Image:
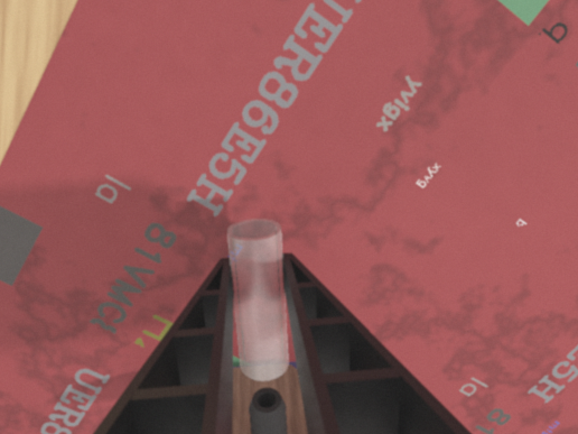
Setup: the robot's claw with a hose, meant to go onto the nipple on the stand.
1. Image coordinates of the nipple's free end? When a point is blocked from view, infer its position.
x=266, y=399
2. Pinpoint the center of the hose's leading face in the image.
x=264, y=363
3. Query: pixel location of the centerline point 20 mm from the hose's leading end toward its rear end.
x=260, y=305
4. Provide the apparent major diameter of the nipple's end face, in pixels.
30
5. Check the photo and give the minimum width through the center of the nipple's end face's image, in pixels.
25
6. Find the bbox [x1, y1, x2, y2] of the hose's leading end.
[240, 346, 288, 381]
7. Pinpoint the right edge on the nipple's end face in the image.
x=281, y=398
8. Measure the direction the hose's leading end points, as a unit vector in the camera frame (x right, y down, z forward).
[0.07, 0.96, 0.28]
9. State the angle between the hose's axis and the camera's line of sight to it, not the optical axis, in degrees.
49
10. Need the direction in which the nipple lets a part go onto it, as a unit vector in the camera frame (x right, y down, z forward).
[0.07, 0.94, 0.32]
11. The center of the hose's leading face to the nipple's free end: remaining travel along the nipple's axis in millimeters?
11.4 mm
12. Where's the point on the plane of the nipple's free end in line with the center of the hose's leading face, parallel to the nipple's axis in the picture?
x=266, y=392
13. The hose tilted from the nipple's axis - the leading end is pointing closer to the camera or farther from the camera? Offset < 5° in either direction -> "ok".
ok
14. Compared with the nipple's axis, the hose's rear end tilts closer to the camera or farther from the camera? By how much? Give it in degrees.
2° farther
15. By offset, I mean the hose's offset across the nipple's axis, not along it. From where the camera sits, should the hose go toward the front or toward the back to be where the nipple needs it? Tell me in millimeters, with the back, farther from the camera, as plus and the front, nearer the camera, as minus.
-2.7 mm
